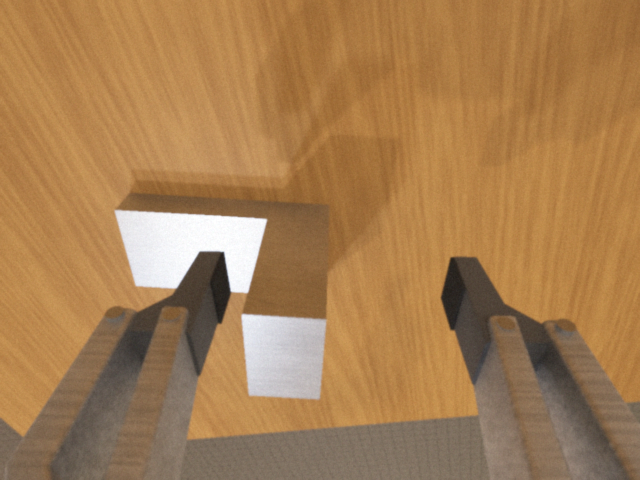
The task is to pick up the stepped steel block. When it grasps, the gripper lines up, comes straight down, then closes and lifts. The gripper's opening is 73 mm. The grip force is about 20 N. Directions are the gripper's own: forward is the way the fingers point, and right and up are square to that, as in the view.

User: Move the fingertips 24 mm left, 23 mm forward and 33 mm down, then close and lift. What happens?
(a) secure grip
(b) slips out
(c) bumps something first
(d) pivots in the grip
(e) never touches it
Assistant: a

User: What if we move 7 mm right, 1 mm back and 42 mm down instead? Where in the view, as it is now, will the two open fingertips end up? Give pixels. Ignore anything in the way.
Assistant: (257, 355) and (442, 361)

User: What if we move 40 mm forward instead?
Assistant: (248, 211) and (424, 215)

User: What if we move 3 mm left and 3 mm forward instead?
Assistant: (221, 266) and (434, 272)
